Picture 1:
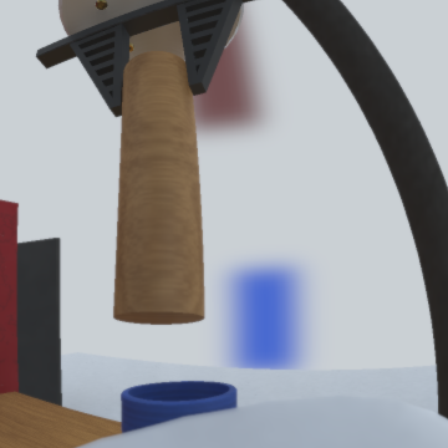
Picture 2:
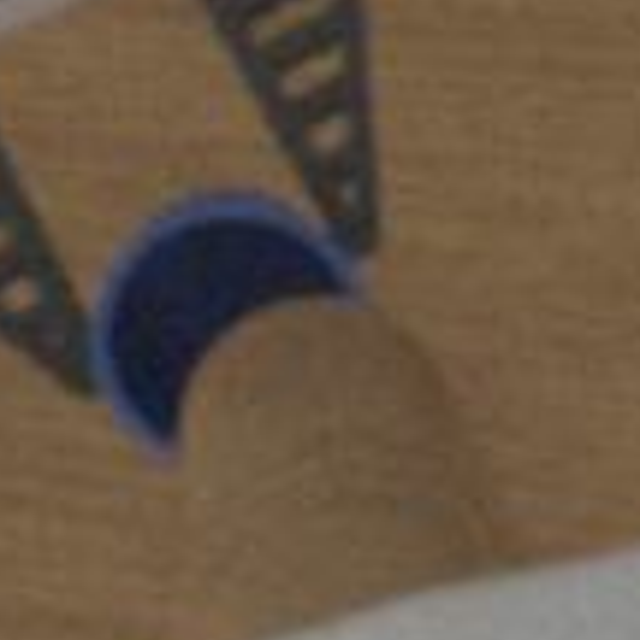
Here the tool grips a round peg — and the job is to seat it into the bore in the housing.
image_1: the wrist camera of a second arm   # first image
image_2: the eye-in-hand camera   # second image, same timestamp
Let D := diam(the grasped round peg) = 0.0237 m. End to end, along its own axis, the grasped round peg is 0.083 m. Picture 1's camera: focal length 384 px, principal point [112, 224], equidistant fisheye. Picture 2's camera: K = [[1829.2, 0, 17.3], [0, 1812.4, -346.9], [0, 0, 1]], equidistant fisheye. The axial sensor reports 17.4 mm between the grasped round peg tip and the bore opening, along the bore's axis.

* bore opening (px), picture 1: [179, 390]
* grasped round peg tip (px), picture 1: [158, 318]
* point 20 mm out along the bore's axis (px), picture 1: [176, 307]
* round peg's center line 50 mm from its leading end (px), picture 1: [159, 152]
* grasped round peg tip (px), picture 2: [318, 425]
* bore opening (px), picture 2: [231, 336]
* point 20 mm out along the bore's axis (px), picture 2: [234, 361]
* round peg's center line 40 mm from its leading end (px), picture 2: [358, 601]
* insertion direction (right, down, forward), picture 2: [0.10, 0.27, 0.96]
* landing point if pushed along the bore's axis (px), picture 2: [308, 398]
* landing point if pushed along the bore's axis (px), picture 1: [160, 384]
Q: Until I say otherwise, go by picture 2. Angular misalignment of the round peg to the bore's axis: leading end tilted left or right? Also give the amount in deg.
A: left, 1°
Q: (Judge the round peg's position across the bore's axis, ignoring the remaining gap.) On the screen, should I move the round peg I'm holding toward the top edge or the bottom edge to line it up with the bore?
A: top
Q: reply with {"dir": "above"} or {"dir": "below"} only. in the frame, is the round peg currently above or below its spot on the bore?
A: {"dir": "below"}
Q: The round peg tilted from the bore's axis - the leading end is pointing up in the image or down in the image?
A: up
